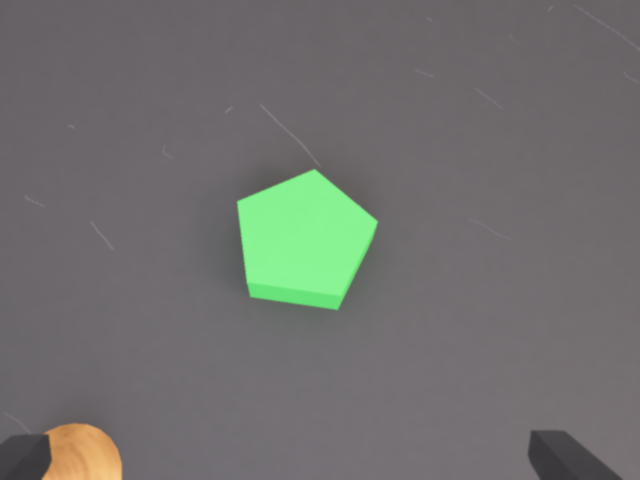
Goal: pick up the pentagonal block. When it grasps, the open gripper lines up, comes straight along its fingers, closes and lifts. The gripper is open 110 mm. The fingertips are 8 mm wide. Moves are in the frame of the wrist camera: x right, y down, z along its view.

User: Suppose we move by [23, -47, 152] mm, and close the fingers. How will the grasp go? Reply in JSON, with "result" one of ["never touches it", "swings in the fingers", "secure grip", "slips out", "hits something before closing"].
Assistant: {"result": "hits something before closing"}

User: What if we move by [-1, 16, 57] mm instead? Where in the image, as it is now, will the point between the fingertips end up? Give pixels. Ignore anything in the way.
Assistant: [300, 421]

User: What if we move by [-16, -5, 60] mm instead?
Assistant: [257, 359]

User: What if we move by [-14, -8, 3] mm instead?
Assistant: [237, 406]

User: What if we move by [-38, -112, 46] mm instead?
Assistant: [186, 40]

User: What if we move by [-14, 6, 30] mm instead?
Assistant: [251, 423]

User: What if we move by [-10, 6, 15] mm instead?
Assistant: [261, 442]

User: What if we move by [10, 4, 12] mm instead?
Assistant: [337, 441]
